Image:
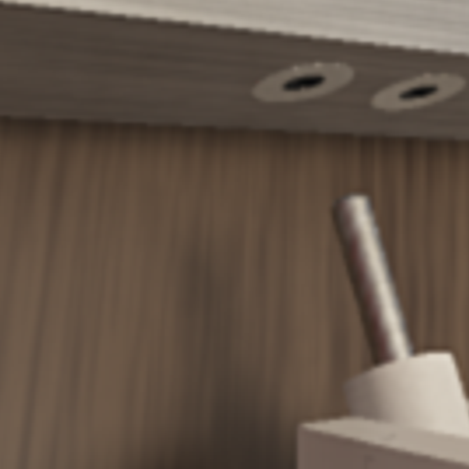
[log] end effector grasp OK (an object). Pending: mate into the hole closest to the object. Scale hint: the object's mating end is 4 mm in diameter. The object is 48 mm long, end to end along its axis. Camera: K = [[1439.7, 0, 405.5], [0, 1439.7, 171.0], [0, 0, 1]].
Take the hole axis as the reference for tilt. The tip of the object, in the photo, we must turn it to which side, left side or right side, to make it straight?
right

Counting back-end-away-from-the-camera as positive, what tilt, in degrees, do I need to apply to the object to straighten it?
4 degrees

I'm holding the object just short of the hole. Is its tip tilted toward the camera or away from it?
Away from the camera.

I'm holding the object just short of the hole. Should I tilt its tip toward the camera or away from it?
Toward the camera.

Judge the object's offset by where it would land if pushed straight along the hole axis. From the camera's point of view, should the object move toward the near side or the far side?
Toward the near side.

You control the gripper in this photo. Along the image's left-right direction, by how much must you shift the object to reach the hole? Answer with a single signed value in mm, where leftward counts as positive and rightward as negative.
+2 mm

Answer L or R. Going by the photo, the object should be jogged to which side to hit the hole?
L

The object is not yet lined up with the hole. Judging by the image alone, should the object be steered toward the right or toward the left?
Toward the left
